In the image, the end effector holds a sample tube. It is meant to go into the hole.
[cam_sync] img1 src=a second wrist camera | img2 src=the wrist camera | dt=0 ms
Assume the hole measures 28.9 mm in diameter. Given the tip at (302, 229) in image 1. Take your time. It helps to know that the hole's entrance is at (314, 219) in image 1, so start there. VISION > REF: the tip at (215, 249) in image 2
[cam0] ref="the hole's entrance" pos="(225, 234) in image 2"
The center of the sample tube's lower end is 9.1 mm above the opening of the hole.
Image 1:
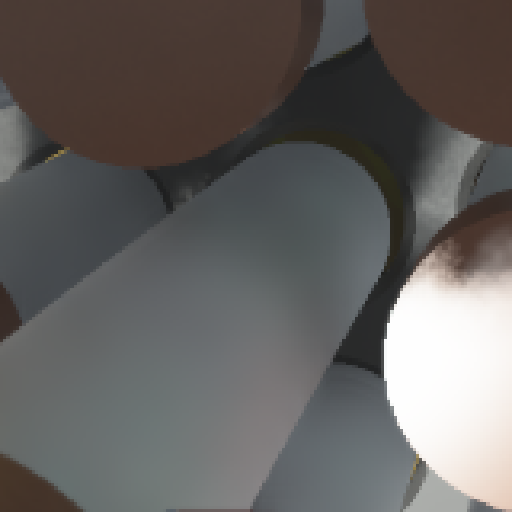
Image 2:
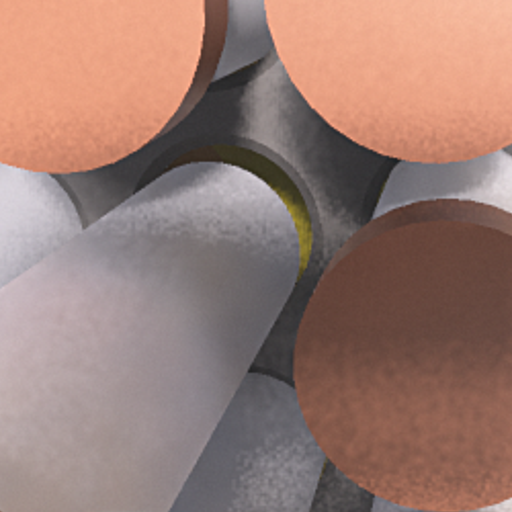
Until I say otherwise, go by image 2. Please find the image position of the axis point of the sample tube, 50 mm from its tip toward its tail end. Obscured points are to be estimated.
(136, 337)
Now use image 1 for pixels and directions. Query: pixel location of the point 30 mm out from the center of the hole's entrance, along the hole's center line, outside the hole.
(273, 266)
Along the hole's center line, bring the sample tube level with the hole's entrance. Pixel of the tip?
(313, 217)
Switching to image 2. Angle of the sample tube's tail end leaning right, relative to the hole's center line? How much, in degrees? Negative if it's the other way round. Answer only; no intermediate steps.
0
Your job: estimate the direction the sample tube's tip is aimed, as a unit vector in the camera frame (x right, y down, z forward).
[0.04, -0.42, 0.91]
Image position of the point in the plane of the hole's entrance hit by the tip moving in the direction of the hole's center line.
(226, 237)
